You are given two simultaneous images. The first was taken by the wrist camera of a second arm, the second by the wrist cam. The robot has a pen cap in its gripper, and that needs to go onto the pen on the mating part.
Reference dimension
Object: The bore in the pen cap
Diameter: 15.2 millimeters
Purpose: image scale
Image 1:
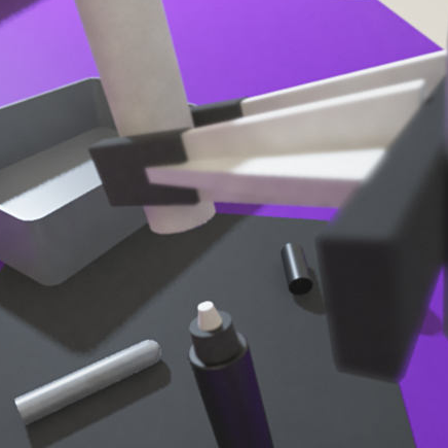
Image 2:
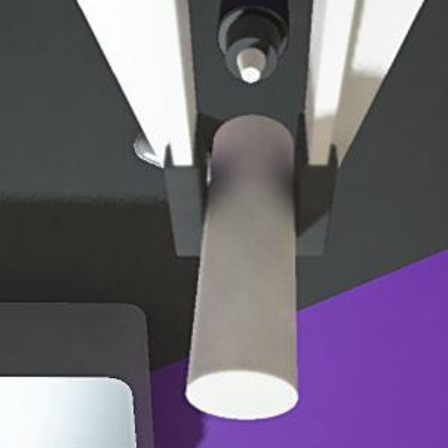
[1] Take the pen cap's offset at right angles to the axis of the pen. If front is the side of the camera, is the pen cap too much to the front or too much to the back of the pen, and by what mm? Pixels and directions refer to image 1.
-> Too much to the front, 2.9 mm.
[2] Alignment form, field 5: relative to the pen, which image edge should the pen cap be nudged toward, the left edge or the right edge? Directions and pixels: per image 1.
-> Left edge
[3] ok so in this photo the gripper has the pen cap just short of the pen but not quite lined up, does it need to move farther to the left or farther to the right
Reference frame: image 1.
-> farther to the left
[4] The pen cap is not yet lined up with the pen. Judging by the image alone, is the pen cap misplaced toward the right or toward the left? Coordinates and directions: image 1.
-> Toward the right
